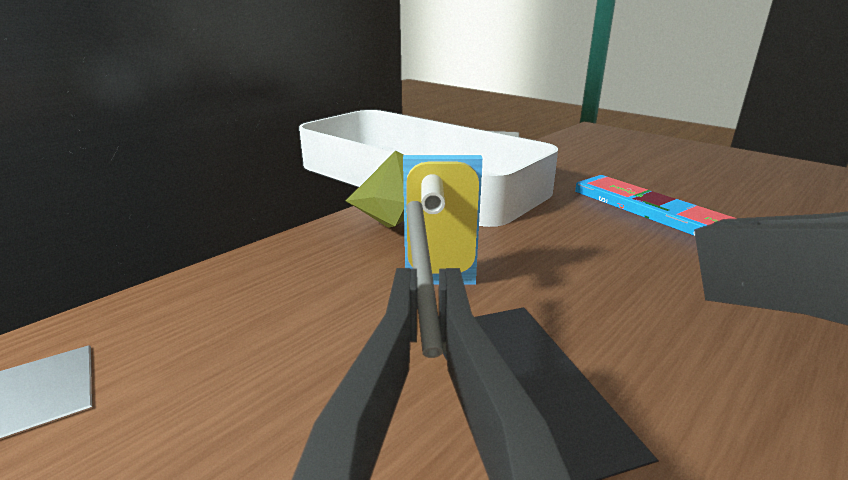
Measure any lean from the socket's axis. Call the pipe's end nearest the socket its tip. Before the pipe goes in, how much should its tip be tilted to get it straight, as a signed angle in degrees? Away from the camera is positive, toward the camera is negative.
+18°
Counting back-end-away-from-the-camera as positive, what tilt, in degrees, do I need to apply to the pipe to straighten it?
-18 degrees
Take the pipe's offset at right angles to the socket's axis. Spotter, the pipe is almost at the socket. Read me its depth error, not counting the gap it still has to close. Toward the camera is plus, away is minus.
+4.9 mm
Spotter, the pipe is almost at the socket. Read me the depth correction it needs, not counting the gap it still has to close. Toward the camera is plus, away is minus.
-4.9 mm
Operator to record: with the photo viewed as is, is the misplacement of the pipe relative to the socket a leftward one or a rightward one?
Leftward
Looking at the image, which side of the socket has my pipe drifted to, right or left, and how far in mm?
Left, 8.7 mm
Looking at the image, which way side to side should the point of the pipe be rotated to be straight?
Right
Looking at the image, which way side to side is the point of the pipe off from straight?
Left
